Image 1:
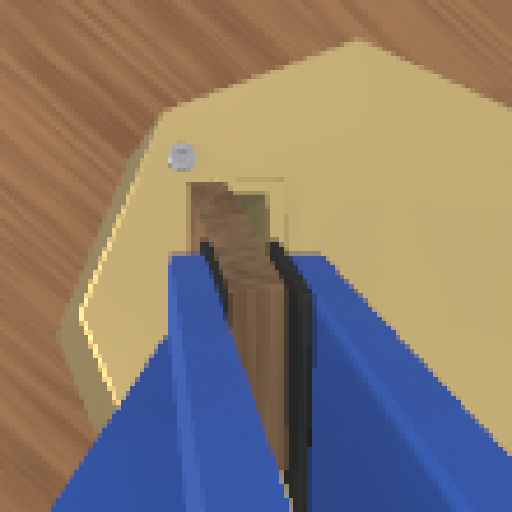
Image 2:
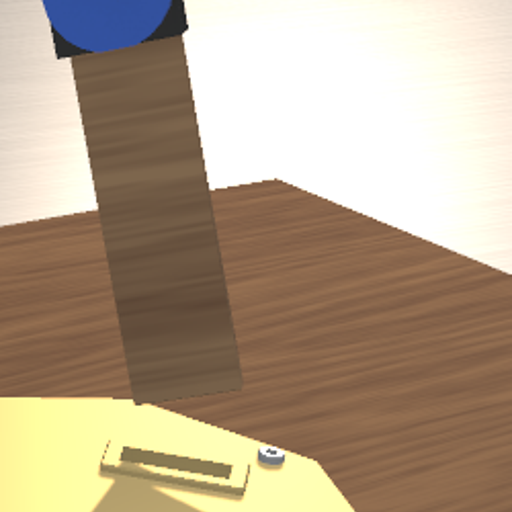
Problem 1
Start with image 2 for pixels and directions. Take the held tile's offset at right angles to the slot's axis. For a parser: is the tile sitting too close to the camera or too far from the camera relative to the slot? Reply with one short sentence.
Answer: It is too far from the camera.

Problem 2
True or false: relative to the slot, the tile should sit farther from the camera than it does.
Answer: False

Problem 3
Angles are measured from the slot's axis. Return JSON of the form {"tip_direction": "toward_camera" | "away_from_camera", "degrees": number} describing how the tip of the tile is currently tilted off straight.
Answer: {"tip_direction": "toward_camera", "degrees": 10}

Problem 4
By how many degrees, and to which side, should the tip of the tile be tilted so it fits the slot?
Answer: 18° to the left

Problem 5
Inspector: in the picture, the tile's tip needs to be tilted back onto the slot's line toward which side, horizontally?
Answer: Left
